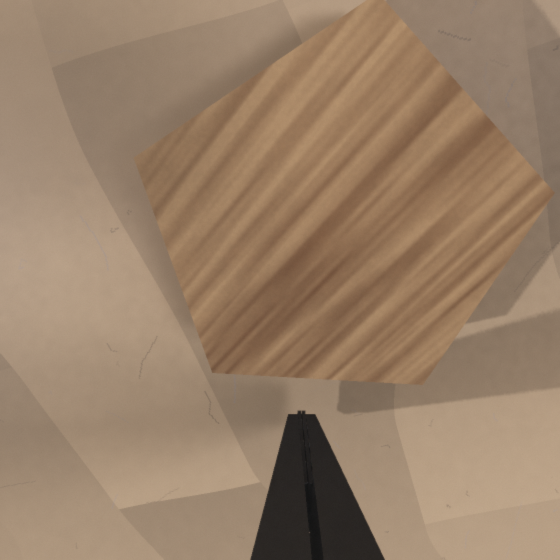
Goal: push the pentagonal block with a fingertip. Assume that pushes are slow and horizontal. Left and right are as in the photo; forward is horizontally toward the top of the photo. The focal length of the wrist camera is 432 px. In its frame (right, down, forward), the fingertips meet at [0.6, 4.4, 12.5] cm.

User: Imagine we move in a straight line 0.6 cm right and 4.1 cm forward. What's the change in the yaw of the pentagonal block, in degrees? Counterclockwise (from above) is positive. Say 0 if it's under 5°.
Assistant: 0

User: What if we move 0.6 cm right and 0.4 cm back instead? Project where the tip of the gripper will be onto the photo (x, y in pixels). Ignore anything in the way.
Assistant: [319, 440]

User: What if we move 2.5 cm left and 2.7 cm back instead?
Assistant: [218, 498]

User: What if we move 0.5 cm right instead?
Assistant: [316, 430]

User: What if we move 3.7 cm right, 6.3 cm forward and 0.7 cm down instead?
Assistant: [454, 212]
